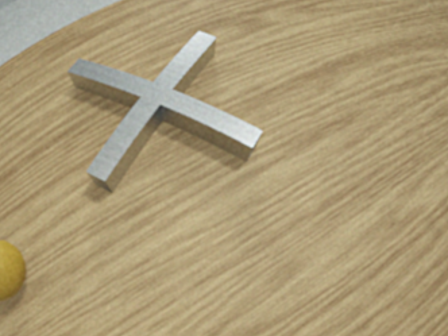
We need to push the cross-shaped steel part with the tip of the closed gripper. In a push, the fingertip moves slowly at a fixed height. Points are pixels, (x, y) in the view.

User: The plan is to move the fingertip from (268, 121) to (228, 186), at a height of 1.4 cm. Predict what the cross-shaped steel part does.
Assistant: It slides, and turns clockwise by about 30° (seen from above).
